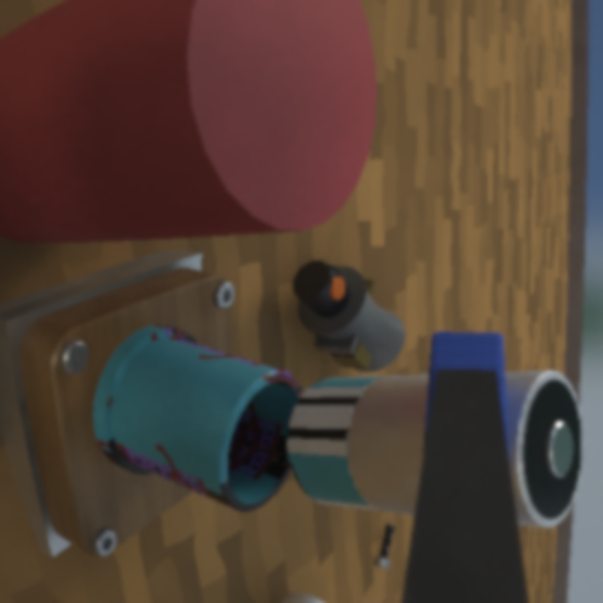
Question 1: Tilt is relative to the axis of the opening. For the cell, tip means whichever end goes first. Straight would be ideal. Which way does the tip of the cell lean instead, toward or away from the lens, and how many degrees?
Away from the lens, 18°
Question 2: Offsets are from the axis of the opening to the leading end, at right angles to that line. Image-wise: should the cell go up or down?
Down
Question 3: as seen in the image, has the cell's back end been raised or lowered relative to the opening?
it's been raised.
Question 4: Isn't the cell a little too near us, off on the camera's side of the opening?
No
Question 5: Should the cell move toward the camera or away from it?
toward
